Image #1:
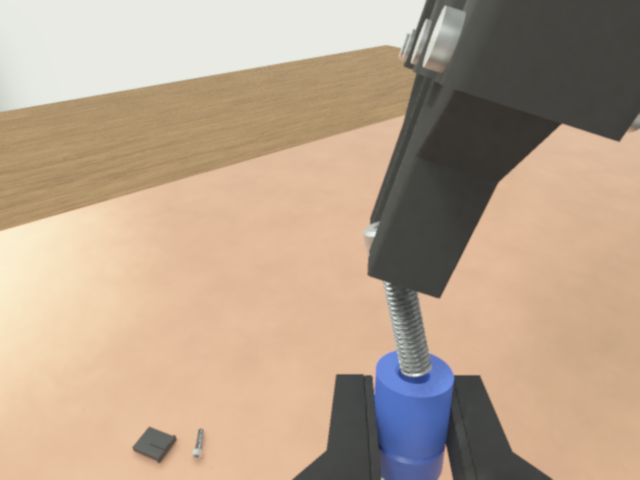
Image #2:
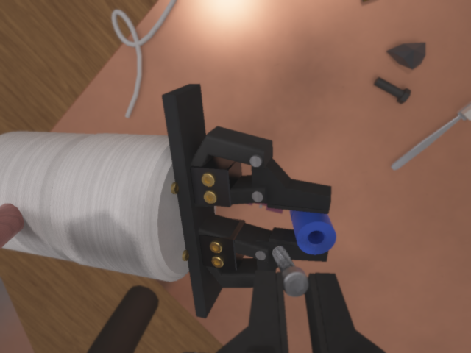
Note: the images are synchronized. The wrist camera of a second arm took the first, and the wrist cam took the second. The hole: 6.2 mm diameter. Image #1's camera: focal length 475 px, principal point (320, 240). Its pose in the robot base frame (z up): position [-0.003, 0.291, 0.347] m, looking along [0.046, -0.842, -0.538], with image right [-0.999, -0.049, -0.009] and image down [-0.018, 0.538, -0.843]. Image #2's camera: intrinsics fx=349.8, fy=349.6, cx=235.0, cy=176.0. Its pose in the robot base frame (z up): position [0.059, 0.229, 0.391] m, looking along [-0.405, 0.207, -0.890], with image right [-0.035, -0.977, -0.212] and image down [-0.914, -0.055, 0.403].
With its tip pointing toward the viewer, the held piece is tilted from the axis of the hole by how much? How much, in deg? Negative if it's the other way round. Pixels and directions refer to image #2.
-11

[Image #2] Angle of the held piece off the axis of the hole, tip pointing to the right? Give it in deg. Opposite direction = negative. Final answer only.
-10

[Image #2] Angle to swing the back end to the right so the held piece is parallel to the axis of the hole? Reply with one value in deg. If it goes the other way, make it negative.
-10

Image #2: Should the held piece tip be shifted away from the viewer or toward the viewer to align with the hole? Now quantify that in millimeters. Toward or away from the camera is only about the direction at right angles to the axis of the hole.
away, 6.2 mm

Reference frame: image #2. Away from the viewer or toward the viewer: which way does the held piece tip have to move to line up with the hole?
away

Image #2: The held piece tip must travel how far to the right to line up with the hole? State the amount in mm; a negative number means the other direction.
+14.4

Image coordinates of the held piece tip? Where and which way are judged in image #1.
(416, 368)

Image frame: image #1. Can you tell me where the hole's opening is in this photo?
(414, 371)

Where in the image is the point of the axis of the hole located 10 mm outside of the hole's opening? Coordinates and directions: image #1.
(418, 327)

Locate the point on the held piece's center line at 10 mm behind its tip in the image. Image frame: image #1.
(404, 310)

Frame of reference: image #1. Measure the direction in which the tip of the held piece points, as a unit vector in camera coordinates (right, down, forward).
[0.22, 0.95, 0.24]

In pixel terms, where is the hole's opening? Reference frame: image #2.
(316, 238)

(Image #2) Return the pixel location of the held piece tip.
(279, 252)

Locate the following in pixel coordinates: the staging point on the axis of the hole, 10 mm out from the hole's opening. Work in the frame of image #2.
(321, 254)

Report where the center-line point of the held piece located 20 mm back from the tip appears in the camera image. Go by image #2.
(293, 279)

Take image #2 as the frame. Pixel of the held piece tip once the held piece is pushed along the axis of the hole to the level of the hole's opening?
(276, 233)

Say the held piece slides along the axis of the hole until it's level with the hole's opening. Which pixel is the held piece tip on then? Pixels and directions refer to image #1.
(410, 428)

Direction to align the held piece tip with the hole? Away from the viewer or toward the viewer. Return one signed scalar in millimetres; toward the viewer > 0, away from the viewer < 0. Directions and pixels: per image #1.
-15.6

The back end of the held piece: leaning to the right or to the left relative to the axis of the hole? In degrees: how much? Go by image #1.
left, 14°
